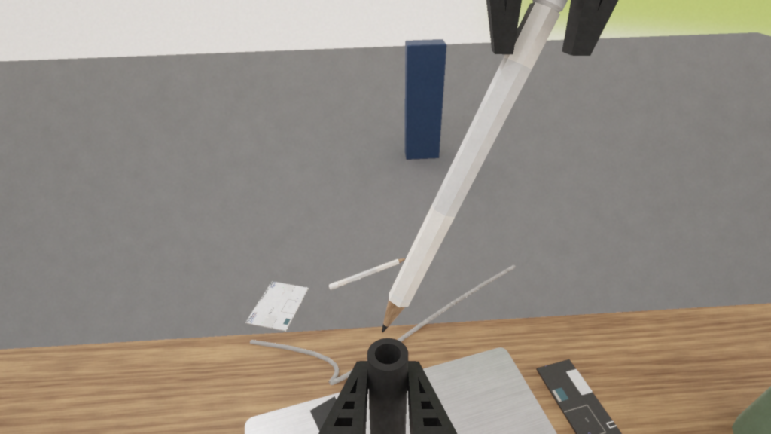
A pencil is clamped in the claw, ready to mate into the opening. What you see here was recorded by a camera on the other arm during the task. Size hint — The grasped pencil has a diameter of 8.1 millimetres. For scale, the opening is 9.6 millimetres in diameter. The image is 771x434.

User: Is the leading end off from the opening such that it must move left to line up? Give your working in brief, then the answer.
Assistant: Leading end at (382, 331), opening at (387, 353)
Gap along the axis ≈ 7.6 mm
Pushed straight in, it lands at (382, 346)
Its miss has a component of 5.1 px left
Scale that way ≈ 2.72 px/mm
Offset = 5.1 / 2.72 = 1.9 mm
Final answer: no
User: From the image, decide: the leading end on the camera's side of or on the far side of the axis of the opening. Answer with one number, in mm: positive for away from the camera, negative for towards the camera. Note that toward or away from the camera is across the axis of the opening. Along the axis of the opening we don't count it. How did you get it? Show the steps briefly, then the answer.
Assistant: Leading end at (382, 331), opening at (387, 353)
Gap along the axis ≈ 7.6 mm
Pushed straight in, it lands at (382, 346)
Its miss has a component of 6.8 px away from the camera
Scale that way ≈ 2.13 px/mm
Offset = 6.8 / 2.13 = 3.2 mm
Final answer: 3.2
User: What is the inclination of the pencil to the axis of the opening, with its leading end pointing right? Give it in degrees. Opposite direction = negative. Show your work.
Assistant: Leading end at (382, 331)
50 mm back along its center line: (440, 215)
If it were straight, that would be at (381, 209)
The difference has a component of 60.3 px right
At about 3.28 px/mm, that's 60.3 / 3.28 = 18.4 mm
Its tail end leans asin(18.4 / 50) = 22° that way, so its leading end points left
Final answer: -22
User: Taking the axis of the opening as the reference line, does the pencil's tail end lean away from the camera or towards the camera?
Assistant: away
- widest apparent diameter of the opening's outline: 26 px
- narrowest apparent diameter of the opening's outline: 21 px
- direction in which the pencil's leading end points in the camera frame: [-0.37, 0.84, 0.40]
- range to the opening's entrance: 14.9 cm
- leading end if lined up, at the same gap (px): (387, 338)
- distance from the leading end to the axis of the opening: 3.7 mm
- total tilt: 22°
